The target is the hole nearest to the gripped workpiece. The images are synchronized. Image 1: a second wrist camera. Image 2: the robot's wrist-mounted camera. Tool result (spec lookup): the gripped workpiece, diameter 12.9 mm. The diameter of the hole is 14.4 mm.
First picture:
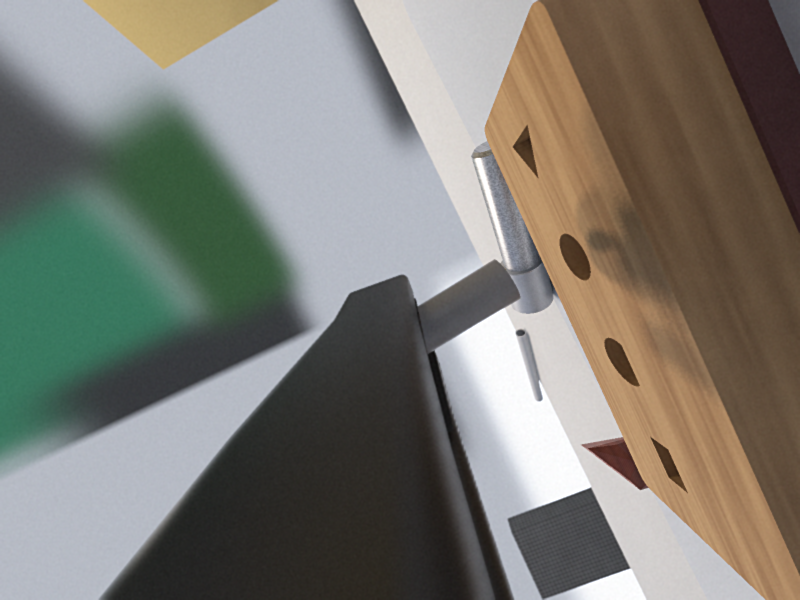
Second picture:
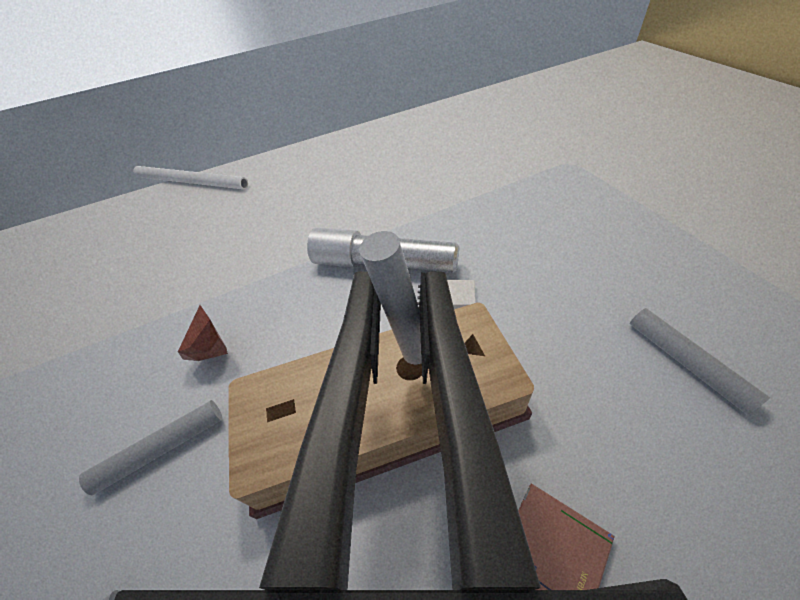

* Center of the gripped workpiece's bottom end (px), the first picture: (506, 279)
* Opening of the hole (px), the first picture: (574, 257)
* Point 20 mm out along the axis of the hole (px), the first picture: (507, 287)
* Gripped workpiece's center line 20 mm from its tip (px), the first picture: (443, 317)
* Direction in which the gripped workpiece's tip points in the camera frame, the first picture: [0.84, -0.53, -0.11]
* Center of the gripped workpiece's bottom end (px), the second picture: (416, 351)
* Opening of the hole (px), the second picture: (410, 367)
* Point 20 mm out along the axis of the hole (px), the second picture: (407, 345)
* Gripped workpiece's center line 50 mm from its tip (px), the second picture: (391, 279)
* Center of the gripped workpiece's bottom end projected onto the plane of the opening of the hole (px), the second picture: (419, 373)
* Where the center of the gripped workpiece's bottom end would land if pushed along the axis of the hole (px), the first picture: (577, 246)
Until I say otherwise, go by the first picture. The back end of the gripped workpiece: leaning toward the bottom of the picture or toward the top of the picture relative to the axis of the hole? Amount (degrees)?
Down, 6.6 degrees
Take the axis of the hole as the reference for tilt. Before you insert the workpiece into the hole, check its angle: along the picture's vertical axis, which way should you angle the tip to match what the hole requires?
Down
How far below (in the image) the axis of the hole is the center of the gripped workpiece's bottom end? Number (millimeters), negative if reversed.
-2.3
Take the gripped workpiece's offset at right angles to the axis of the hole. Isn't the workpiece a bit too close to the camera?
Yes
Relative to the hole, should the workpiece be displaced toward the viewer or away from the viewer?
Away from the viewer
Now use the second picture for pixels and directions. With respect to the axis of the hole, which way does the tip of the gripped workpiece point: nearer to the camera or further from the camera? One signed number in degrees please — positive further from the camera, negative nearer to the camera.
1.3
